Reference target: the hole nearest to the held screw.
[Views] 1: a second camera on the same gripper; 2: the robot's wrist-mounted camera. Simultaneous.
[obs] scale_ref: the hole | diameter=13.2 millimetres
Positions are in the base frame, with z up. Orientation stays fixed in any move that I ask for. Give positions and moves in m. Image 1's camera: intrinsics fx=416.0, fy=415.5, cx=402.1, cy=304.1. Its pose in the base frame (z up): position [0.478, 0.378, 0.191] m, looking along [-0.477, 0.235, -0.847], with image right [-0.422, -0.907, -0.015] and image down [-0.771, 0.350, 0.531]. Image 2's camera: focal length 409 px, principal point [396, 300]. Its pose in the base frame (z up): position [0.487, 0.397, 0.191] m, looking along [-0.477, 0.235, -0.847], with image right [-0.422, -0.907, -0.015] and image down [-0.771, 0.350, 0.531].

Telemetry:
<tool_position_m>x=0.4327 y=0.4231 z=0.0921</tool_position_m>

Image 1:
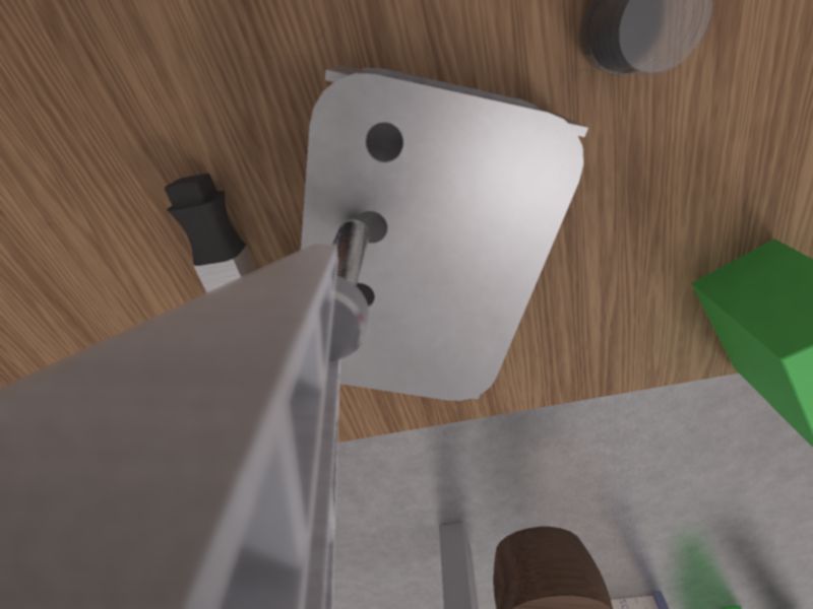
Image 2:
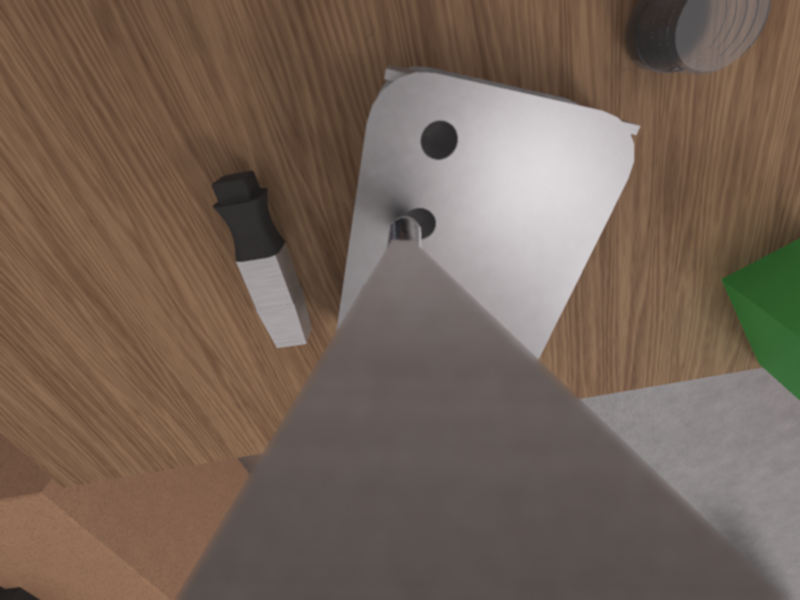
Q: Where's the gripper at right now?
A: x=0.4327 y=0.4231 z=0.0921
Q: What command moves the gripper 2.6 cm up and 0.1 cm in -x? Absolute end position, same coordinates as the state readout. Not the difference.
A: x=0.4317 y=0.4231 z=0.1181
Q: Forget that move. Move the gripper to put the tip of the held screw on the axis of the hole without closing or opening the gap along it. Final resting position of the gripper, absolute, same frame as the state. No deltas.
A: x=0.4304 y=0.4180 z=0.0921
